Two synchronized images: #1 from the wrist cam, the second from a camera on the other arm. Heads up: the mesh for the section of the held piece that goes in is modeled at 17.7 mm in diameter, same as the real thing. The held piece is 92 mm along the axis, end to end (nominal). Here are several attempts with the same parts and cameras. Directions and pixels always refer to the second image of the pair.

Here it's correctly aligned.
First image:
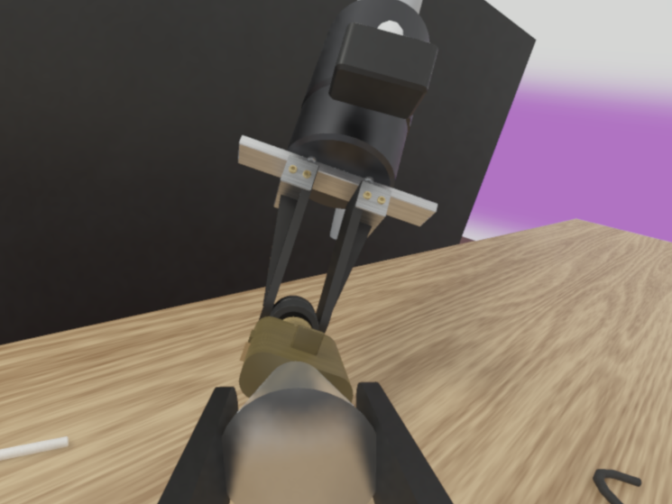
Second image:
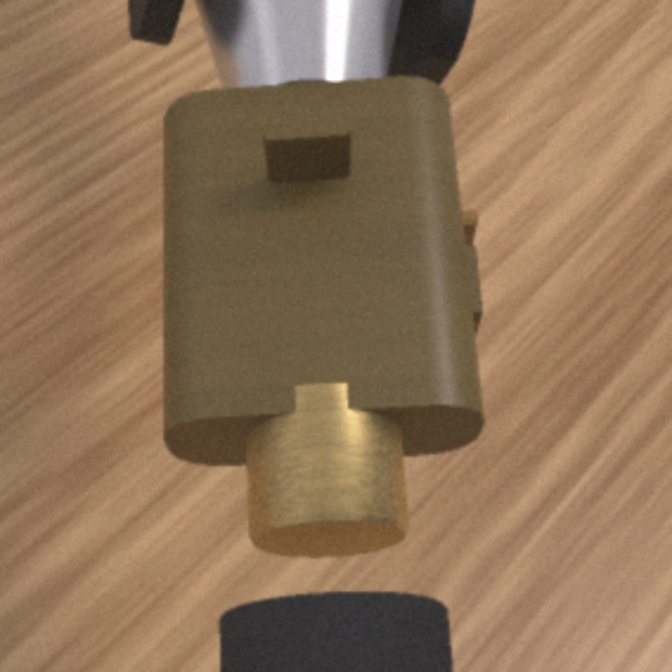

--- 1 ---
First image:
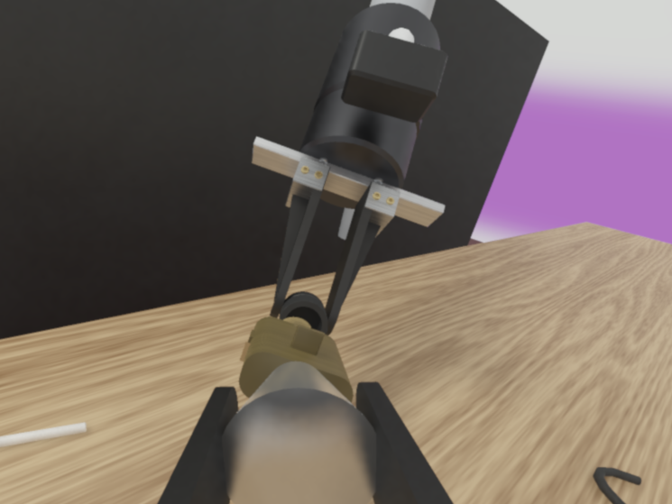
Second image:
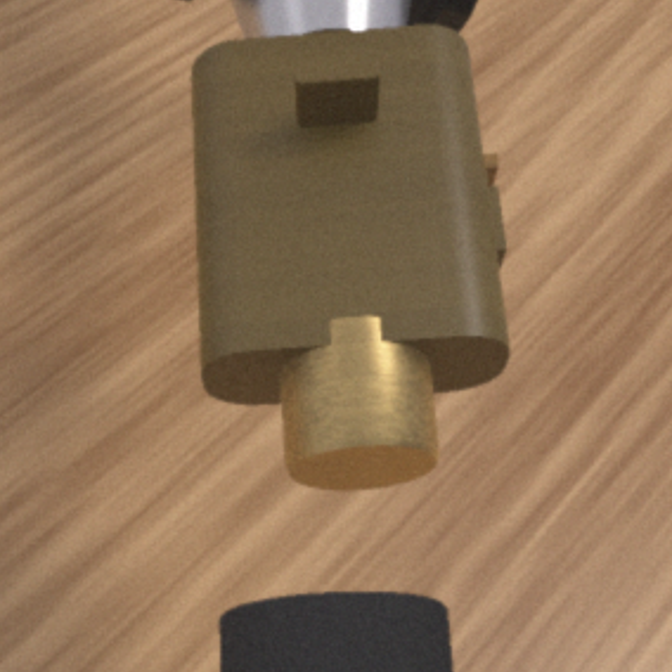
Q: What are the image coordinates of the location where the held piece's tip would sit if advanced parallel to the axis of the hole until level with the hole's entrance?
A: (372, 614)

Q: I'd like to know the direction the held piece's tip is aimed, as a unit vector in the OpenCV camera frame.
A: [0.06, 0.95, -0.32]

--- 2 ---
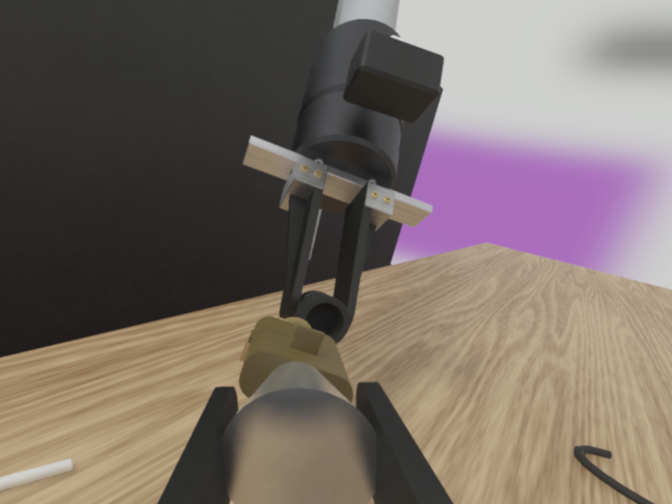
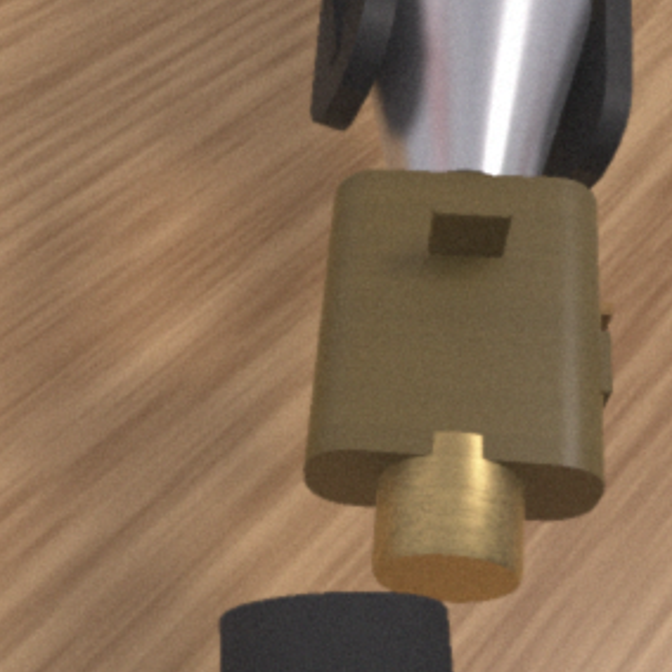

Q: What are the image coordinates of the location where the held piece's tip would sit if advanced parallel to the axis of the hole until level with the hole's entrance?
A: (449, 621)

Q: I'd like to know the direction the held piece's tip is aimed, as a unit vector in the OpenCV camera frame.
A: [-0.11, 0.90, -0.43]

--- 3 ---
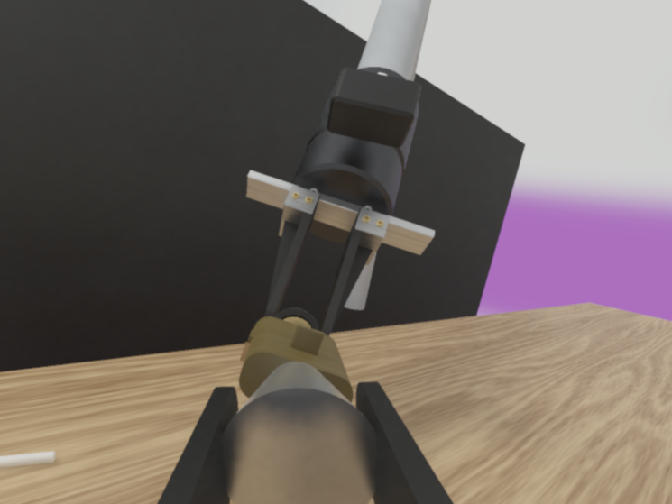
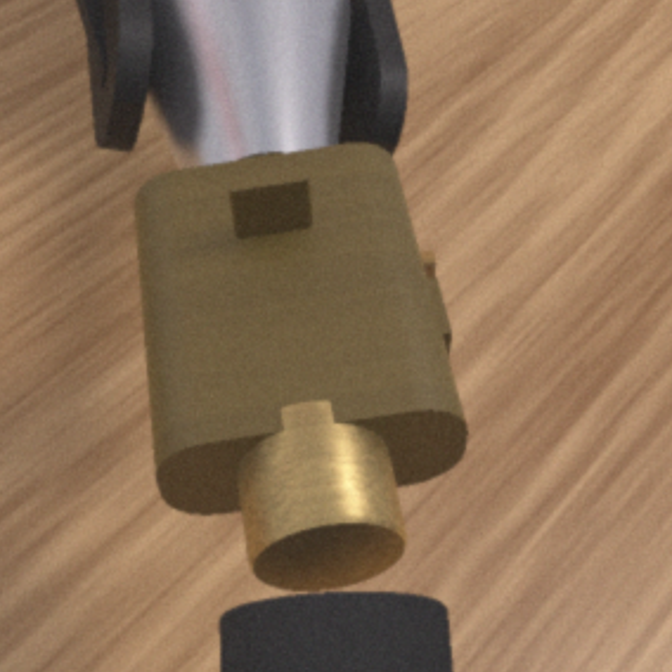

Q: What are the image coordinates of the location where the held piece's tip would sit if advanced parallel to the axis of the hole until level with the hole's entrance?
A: (332, 613)

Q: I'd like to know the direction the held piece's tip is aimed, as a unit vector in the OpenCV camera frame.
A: [0.13, 0.85, -0.51]

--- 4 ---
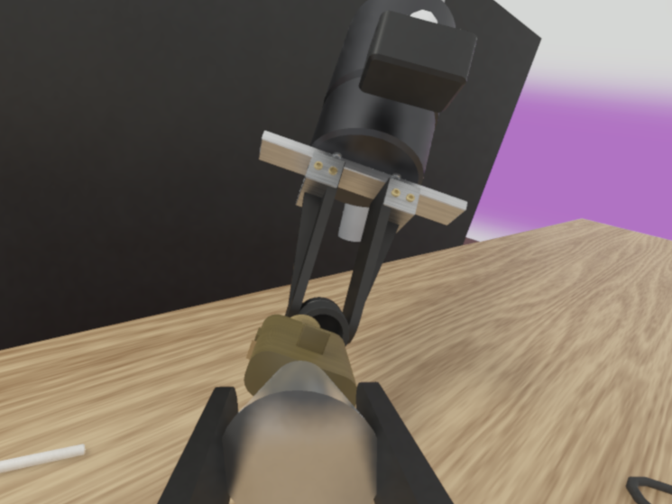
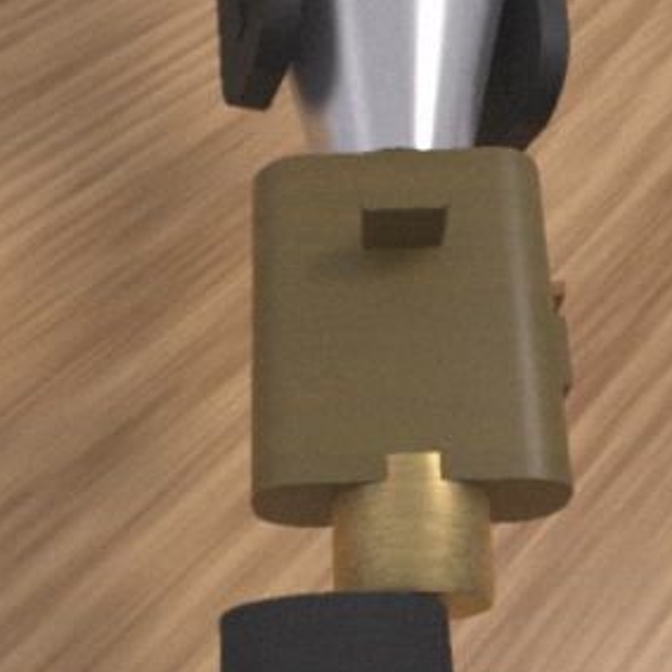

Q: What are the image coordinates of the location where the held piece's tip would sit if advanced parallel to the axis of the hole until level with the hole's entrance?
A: (415, 613)

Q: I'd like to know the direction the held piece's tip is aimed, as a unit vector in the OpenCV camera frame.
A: [0.00, 0.94, -0.35]

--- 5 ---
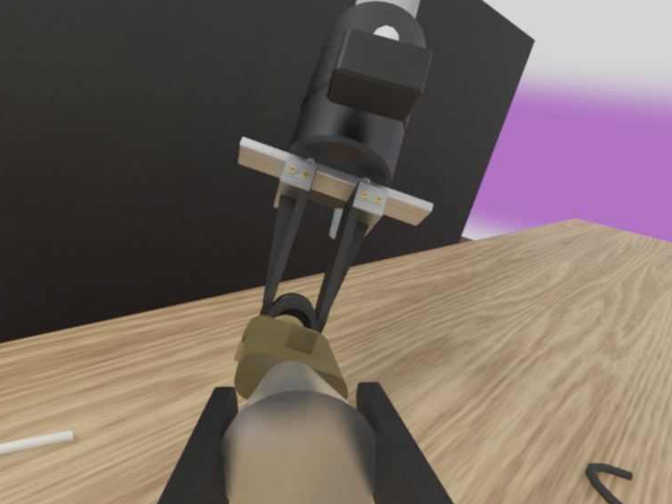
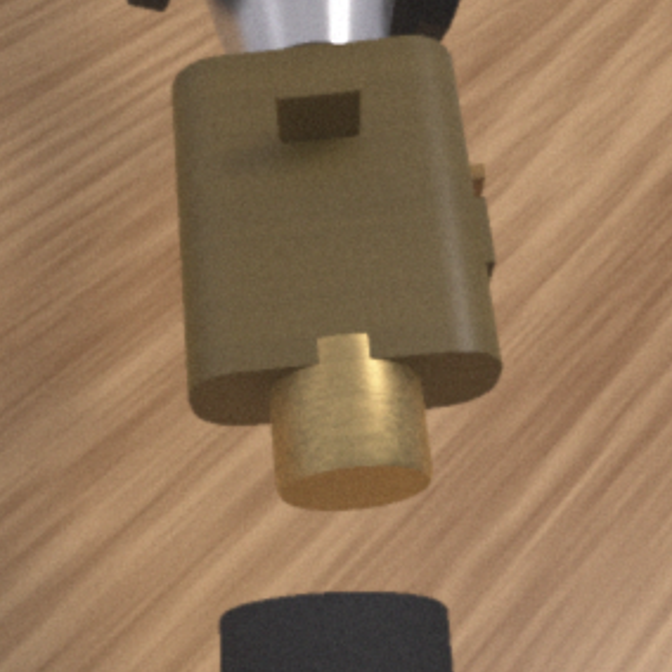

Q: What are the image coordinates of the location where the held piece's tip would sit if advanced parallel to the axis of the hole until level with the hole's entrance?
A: (363, 612)

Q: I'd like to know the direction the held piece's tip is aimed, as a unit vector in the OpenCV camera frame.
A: [0.08, 0.94, -0.33]
